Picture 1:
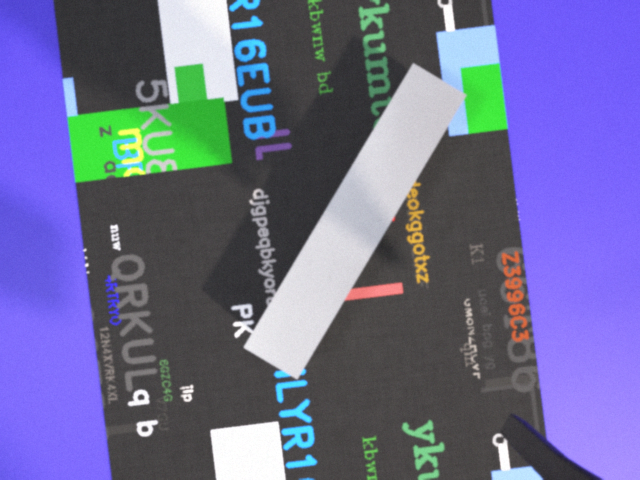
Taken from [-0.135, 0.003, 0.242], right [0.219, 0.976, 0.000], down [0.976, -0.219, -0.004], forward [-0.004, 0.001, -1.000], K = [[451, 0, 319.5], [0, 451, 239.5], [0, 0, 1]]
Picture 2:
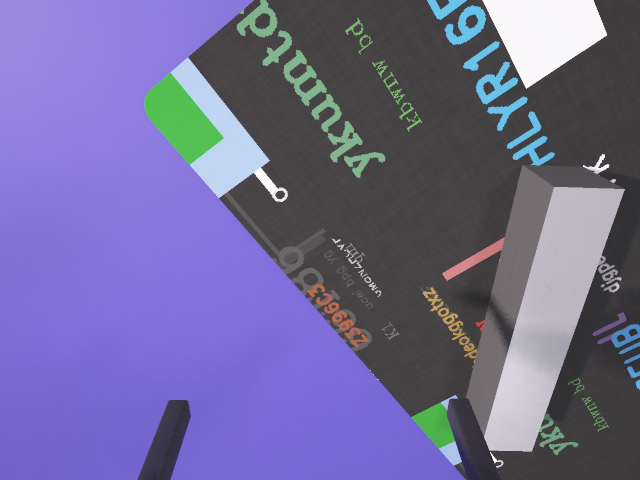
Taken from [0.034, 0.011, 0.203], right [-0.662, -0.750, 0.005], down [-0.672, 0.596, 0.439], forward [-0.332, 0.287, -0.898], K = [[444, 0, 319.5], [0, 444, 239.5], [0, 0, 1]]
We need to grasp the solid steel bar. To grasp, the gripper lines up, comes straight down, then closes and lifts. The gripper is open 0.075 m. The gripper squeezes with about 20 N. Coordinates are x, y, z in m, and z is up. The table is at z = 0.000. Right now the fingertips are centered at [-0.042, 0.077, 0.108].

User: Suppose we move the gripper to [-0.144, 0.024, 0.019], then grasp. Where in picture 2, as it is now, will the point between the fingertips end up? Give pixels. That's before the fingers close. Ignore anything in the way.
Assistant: [528, 331]

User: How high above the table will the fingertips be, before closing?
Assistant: 0.019 m

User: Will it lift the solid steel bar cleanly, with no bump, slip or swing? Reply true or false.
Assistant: true

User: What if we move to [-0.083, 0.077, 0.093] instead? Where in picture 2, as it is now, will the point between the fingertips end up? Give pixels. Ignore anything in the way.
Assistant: [396, 439]

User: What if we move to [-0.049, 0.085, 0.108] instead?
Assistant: [315, 432]

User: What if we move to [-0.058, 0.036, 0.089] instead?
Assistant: [450, 323]
